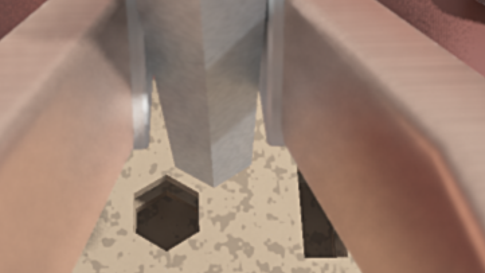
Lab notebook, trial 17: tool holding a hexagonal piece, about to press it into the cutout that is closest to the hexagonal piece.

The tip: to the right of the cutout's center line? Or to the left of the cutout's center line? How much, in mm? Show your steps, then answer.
Tip at (212, 145), cutout at (166, 212)
Gap along the axis ≈ 40.8 mm
Pushed straight in, it lands at (204, 201)
Its miss has a component of 37.8 px right
Scale that way ≈ 4.26 px/mm
Offset = 37.8 / 4.26 = 8.9 mm
=> right, 8.9 mm
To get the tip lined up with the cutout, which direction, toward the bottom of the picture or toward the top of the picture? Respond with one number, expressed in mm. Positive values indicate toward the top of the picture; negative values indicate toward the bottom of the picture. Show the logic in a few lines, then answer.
Tip at (212, 145), cutout at (166, 212)
Gap along the axis ≈ 40.8 mm
Pushed straight in, it lands at (204, 201)
Its miss has a component of 11.0 px toward the top of the picture
Scale that way ≈ 4.33 px/mm
Offset = 11.0 / 4.33 = 2.5 mm
=> -2.5
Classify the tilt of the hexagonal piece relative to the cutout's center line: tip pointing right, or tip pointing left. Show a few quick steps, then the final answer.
Tip at (212, 145)
50 mm back along its center line: (206, 51)
If it were straight, that would be at (228, 32)
The difference has a component of 23.1 px left
At about 7.0 px/mm, that's 23.1 / 7.0 = 3.3 mm
Its upper end leans asin(3.3 / 50) = 4° that way, so its tip points right
=> right
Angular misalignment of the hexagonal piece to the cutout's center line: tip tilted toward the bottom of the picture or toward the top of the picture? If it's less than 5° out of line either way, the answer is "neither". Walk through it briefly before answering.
Tip at (212, 145)
50 mm back along its center line: (206, 51)
If it were straight, that would be at (228, 32)
The difference has a component of 17.8 px toward the bottom of the picture
At about 6.39 px/mm, that's 17.8 / 6.39 = 2.8 mm
Its upper end leans asin(2.8 / 50) = 3° that way, so its tip points toward the top of the picture
=> neither
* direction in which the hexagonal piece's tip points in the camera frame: [0.05, 0.47, 0.88]
